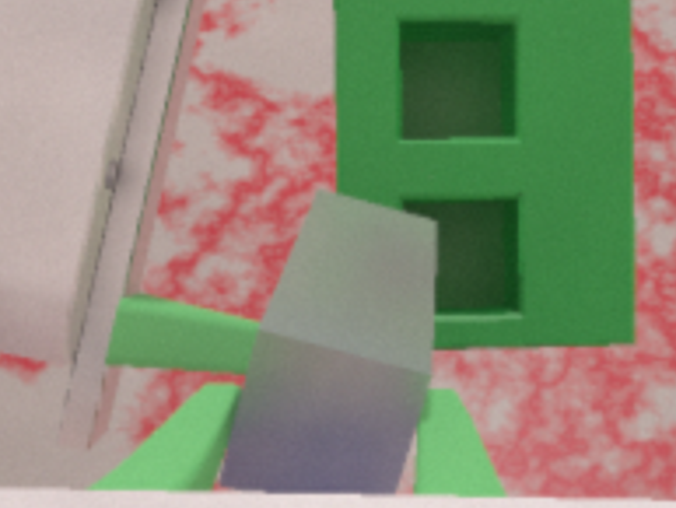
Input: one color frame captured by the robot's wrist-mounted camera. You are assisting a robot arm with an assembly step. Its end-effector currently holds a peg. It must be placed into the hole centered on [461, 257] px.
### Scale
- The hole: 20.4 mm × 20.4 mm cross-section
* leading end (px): (362, 261)
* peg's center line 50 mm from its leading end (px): (334, 383)
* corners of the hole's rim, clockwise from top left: (402, 199), (518, 198), (520, 314), (404, 316)
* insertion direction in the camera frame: [-0.09, -0.03, 1.00]
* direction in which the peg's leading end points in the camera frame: [-0.01, -0.31, 0.95]
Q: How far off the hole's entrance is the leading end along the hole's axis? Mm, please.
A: Hard to tell when looking along the axis: about 0 to 15 mm. A look from the side would help.
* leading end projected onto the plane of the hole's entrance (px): (361, 259)
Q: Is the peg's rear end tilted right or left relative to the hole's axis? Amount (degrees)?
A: left, 4°
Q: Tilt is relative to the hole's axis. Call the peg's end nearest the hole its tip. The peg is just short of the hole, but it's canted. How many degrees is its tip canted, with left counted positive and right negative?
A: -4°
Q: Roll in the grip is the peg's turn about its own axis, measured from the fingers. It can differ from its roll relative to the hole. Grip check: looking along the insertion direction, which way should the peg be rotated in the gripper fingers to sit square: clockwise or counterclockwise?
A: Counterclockwise
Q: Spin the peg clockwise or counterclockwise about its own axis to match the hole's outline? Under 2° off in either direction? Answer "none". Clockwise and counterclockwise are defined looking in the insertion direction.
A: counterclockwise
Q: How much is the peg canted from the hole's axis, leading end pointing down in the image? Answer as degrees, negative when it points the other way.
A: -16
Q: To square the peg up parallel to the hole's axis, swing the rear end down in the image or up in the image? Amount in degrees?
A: up, 16°
